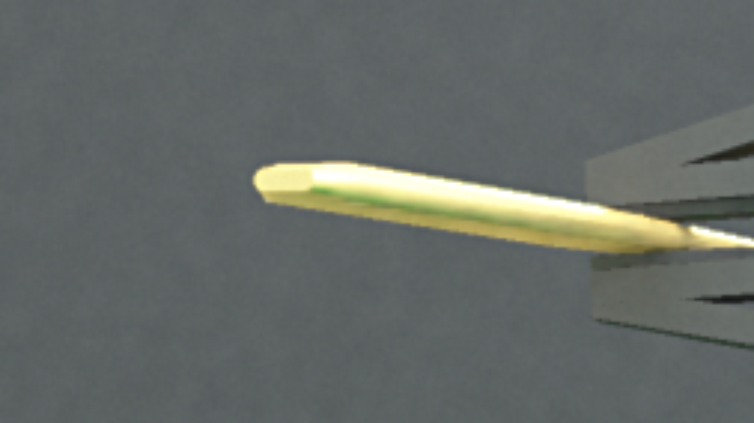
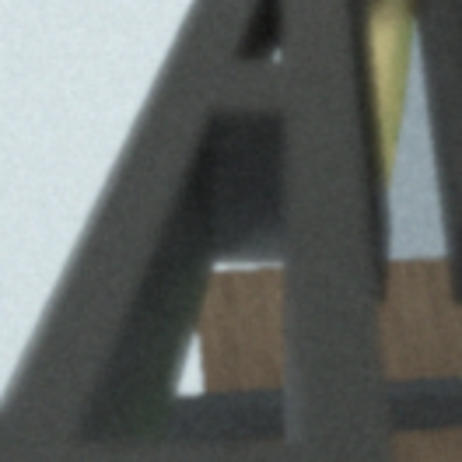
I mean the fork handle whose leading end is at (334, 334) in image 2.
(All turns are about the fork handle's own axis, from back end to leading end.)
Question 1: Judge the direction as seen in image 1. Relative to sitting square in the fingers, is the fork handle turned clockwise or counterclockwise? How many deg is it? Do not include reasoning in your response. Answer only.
clockwise, 5 degrees

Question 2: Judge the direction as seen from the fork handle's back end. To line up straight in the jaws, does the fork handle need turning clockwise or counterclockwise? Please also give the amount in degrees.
clockwise, 5 degrees

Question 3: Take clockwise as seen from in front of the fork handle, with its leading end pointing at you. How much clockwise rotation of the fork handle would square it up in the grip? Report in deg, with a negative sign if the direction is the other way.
-5

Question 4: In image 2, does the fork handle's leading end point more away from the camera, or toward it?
away
